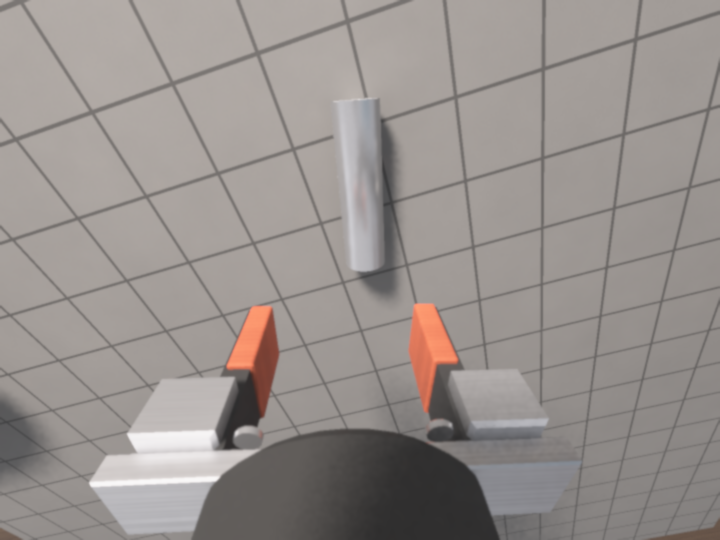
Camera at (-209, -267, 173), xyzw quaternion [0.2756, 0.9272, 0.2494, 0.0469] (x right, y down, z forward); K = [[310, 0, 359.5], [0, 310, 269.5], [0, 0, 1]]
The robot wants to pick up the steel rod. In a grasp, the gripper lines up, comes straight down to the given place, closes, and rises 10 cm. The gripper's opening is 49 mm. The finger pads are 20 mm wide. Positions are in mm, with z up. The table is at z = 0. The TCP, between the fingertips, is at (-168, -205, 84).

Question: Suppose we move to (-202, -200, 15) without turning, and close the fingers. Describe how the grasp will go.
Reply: A finger hits the steel rod on the way in.

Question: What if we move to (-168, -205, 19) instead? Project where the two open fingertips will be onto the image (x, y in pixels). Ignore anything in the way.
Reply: (298, 252) and (388, 252)

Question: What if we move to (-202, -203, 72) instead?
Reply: (356, 272) and (484, 271)
